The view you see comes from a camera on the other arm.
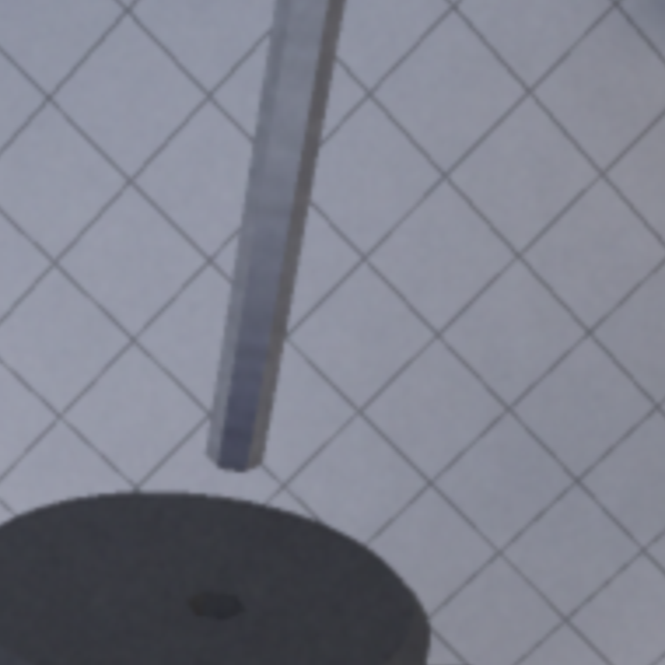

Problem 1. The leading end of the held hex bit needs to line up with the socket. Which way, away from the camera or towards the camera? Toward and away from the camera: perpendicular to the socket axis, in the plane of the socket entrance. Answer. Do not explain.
towards
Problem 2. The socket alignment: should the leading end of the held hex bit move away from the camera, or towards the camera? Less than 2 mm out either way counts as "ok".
towards
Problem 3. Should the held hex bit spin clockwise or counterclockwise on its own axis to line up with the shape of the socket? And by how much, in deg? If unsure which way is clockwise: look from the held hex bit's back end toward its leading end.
Unclear from this view: somewhere between 26 degrees clockwise and 2 degrees counterclockwise. I'd look again from closer, or from another side.
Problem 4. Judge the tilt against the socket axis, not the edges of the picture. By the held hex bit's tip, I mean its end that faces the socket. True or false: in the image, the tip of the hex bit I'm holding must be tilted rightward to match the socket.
True
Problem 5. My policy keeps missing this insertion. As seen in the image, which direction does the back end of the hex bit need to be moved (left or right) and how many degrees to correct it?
Left, 3 degrees
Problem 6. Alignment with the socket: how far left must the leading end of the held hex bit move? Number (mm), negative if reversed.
0
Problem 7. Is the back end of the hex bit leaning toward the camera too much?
Yes
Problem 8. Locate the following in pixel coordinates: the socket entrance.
(215,605)
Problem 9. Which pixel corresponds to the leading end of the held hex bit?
(233,462)
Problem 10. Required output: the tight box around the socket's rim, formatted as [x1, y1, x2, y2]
[186, 591, 245, 619]
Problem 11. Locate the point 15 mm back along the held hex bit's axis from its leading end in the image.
(272,229)
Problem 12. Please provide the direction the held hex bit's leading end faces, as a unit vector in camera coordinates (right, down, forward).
[-0.12, 0.86, 0.50]
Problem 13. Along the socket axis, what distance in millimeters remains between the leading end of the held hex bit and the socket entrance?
9 mm
